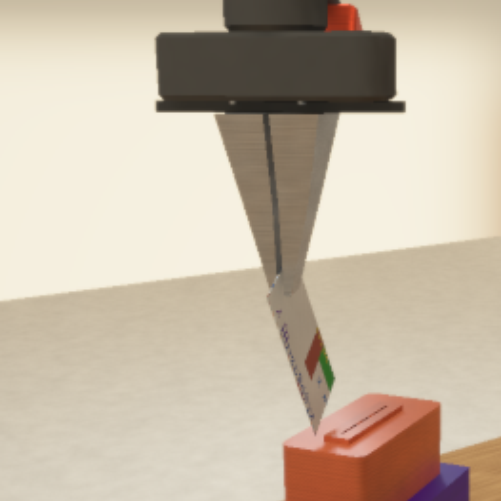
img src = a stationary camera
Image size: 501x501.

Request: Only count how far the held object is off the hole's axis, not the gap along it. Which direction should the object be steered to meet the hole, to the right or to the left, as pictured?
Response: It should be steered to the right.
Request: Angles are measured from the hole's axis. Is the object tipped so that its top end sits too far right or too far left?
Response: left
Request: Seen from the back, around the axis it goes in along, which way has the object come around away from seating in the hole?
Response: Counterclockwise
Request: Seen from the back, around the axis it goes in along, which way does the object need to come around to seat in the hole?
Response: Clockwise
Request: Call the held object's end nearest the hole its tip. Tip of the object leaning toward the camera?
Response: No
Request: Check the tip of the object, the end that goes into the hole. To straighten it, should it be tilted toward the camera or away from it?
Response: Toward the camera
